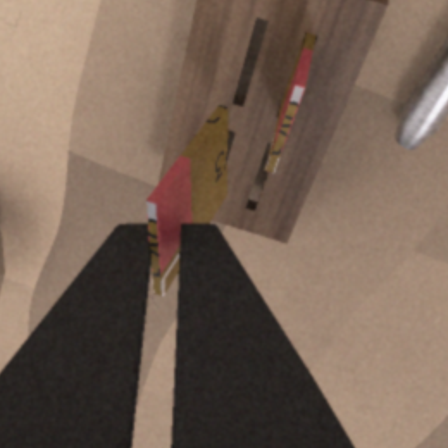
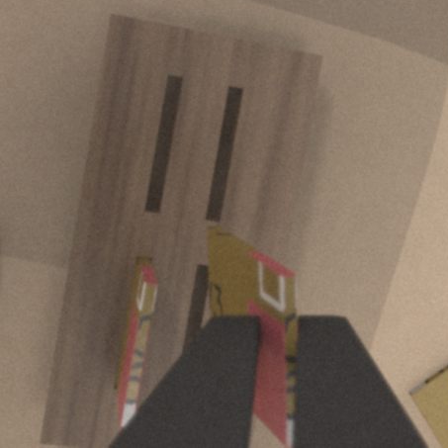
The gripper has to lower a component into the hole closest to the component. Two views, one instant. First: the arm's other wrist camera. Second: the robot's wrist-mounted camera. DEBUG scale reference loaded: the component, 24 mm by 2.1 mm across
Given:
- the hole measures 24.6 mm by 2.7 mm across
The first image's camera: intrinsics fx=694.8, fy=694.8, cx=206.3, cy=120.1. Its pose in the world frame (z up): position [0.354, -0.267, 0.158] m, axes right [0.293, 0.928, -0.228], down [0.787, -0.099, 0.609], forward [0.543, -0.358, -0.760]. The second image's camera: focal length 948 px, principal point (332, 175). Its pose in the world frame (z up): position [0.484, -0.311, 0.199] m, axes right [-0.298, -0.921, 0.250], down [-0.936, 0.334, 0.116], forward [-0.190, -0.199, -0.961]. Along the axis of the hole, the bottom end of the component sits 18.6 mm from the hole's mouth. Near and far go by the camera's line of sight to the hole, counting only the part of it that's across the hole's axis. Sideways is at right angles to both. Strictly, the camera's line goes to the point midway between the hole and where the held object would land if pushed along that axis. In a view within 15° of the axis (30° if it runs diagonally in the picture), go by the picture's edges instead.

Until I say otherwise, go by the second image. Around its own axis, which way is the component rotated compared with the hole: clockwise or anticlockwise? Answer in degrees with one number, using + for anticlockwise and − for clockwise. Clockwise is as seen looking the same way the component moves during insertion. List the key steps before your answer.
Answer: Across its leading end, its midline runs from (209, 298) to (221, 296)
Matched to the hole, that would run from (209, 297) to (221, 298)
So it's rolled about 13° anticlockwise
Final answer: 13
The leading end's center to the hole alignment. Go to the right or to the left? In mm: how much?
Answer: Left, 5.7 mm
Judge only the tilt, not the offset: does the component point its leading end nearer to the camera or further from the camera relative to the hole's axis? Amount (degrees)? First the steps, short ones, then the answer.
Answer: Leading end at (215, 297)
30 mm back along its center line: (285, 357)
If it were straight, that would be at (244, 352)
The difference has a component of 24.4 px further from the camera
At about 7.07 px/mm, that's 24.4 / 7.07 = 3.5 mm
Its rear end leans asin(3.5 / 30) = 7° that way, so its leading end points nearer to the camera
Final answer: Nearer, 7 deg
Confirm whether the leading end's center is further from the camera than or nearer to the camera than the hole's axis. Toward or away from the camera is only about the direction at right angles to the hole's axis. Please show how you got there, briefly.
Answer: The second image: leading end at (215, 297), hole at (193, 330)
The first image: leading end at (223, 151), hole at (249, 64)
Let g be the gap along the axis, d the offset away from the second image's camera, and s the offset to the right in the second image
s ≈ 5.7 mm
In the second image it looks -3.5 mm out along the axis: 0.29 g + 0.95 d - 0.05 s = -3.5
In the first image it looks 19.4 mm out along the axis: 0.57 g - 0.67 d + 0.47 s = 19.4
Solving: g = 18.7 mm, d = -9.1 mm
Final answer: Nearer
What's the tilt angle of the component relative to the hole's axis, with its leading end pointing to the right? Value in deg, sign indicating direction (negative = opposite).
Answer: -9
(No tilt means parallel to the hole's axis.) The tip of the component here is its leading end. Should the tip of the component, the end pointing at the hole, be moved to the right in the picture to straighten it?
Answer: Yes
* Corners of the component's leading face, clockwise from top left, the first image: (219, 104), (228, 106), (227, 194), (219, 192)
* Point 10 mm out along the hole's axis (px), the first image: (241, 90)
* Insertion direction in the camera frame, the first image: [0.23, -0.61, 0.76]
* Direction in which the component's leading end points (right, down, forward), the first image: [0.41, -0.53, 0.74]
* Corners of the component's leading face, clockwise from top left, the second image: (206, 227), (218, 225), (223, 366), (211, 368)
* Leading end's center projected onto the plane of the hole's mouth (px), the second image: (202, 273)
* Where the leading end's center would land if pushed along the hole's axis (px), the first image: (240, 100)
